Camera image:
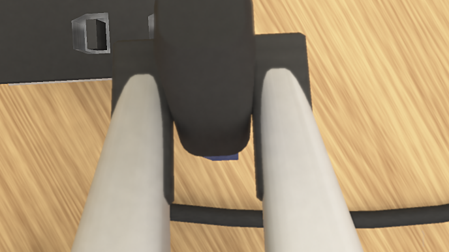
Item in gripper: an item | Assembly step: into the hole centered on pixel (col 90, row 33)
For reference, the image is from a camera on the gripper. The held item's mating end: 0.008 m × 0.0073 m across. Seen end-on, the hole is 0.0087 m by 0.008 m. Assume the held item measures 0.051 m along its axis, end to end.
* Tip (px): x=216, y=138
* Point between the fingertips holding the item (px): x=209, y=45
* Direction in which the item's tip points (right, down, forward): [0.03, 0.36, 0.93]
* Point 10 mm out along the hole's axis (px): x=80, y=31
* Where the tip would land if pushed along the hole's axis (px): x=218, y=126
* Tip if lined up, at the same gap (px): x=59, y=25
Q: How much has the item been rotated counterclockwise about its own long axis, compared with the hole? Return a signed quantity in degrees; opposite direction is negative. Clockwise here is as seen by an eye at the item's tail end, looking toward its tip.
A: -1
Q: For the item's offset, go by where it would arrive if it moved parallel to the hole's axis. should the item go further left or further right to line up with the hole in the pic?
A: further left
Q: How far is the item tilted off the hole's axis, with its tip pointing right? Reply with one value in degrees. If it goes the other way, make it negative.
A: 1
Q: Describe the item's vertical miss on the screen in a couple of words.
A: Too far down
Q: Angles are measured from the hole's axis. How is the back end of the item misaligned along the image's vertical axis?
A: Tilted up
